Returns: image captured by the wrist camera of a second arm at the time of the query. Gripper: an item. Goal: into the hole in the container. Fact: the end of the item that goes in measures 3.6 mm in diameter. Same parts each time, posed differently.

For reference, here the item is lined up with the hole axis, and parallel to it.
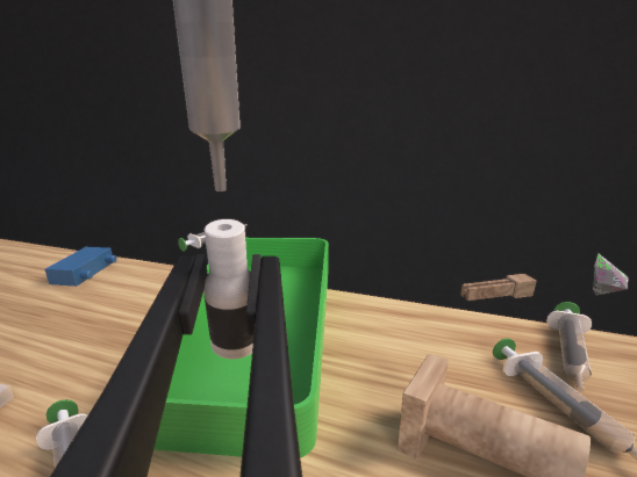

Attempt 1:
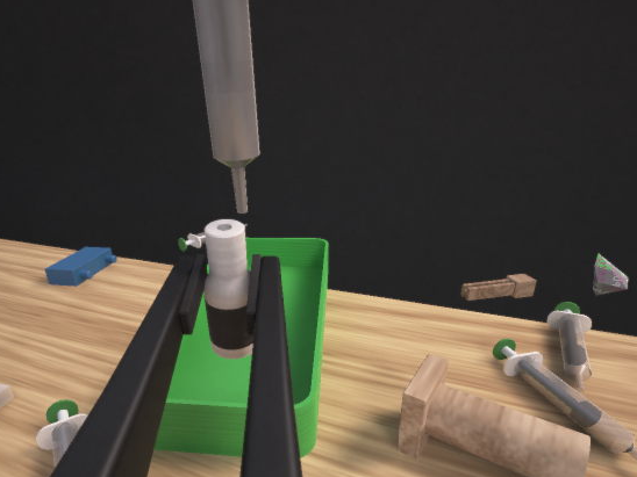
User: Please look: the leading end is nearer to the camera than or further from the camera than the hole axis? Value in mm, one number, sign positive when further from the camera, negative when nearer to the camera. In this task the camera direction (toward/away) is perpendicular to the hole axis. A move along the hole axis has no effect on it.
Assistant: 3
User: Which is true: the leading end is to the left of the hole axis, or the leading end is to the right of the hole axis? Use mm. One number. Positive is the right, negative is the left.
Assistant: 5
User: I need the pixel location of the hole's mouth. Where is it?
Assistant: x=224, y=227
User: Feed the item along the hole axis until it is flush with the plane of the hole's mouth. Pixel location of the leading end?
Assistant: x=243, y=221

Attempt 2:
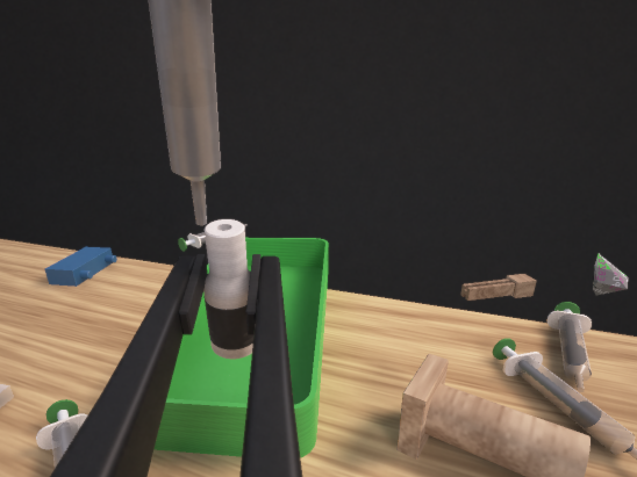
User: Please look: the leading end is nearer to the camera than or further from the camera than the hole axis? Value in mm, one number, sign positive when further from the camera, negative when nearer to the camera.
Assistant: -1
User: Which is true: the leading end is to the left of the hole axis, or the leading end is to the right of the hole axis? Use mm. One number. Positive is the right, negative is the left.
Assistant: -6
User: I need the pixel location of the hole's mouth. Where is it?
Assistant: x=224, y=227
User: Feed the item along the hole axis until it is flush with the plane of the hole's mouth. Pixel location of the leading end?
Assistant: x=202, y=230

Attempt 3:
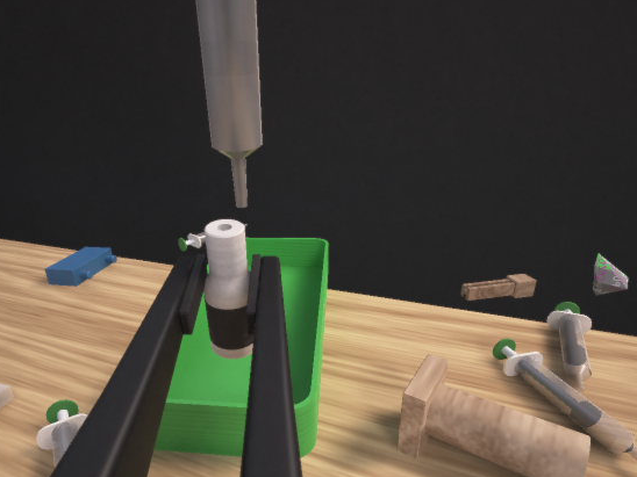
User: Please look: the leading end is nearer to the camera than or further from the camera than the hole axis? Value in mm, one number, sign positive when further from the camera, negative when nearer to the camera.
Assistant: -4
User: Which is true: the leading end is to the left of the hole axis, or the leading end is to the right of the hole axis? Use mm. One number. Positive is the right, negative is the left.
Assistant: 5
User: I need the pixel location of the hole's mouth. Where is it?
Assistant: x=224, y=227
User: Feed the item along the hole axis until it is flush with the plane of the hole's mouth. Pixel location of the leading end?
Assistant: x=243, y=231

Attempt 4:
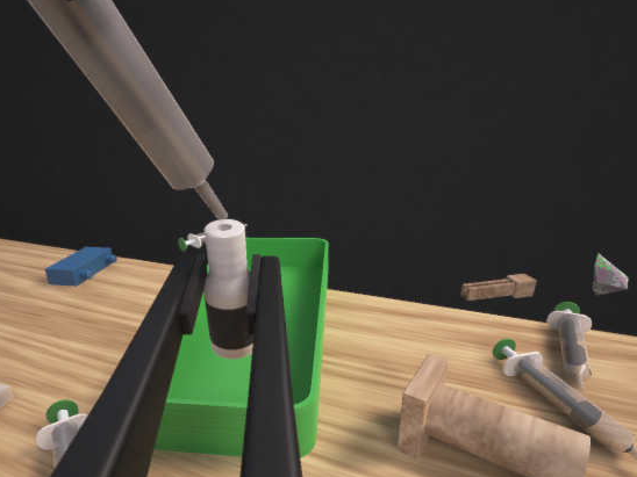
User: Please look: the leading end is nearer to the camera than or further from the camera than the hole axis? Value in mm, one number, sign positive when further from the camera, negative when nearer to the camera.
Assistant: 0
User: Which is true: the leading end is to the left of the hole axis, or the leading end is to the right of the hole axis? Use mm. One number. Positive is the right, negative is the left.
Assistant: 0
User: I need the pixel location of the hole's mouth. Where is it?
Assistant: x=224, y=227
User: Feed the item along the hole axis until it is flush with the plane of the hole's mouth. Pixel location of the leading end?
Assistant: x=224, y=227

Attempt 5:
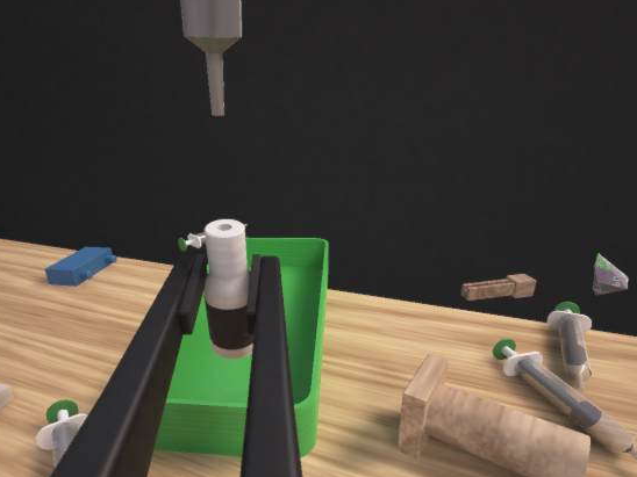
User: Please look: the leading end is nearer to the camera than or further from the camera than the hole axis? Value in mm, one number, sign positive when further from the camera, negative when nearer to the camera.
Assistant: -2
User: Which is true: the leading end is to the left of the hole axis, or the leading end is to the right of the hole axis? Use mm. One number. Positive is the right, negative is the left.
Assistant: 1
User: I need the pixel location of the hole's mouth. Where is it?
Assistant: x=224, y=227
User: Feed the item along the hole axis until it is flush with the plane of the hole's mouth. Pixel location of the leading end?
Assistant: x=228, y=230

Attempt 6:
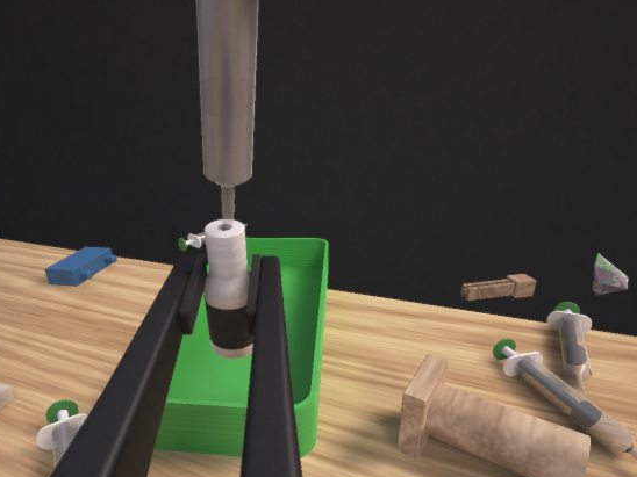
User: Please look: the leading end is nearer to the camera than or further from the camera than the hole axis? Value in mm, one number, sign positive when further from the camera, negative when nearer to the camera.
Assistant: 0
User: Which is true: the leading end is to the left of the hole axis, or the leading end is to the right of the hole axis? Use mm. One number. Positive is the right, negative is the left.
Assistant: 1
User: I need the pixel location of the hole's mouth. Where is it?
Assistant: x=224, y=227
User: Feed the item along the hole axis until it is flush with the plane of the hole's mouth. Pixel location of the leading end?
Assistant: x=228, y=226
